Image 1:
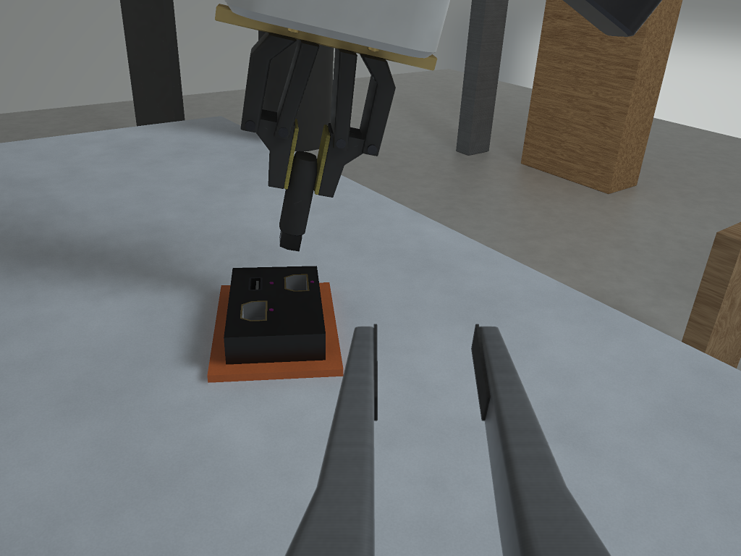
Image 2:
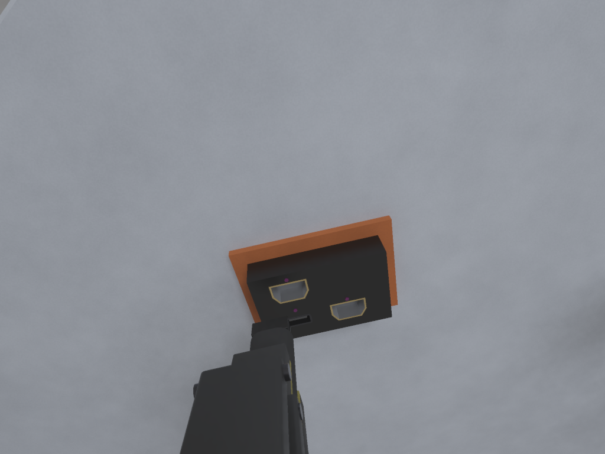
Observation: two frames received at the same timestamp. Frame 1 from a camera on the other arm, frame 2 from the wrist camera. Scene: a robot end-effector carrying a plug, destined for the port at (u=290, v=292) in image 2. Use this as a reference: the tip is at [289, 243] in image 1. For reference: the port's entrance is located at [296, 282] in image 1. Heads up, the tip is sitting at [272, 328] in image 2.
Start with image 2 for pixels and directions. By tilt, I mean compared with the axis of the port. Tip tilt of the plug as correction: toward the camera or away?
As correction, the tip should be tilted 11° toward the camera.
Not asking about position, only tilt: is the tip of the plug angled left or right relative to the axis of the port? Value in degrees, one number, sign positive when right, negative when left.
+2
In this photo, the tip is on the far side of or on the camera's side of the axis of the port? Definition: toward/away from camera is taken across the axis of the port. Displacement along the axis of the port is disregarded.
far side
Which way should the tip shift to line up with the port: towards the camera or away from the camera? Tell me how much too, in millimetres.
4.9 mm towards
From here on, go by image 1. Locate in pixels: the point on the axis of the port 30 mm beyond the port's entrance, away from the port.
[295, 229]
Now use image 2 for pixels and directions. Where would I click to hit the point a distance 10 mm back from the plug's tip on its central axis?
[272, 342]
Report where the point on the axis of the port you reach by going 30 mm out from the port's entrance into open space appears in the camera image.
[295, 340]
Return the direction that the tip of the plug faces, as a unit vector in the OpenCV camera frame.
[-0.07, -0.36, 0.93]
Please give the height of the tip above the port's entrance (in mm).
17.6
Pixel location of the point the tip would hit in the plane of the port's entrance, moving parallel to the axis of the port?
[271, 301]
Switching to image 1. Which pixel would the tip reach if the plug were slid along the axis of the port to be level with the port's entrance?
[289, 273]
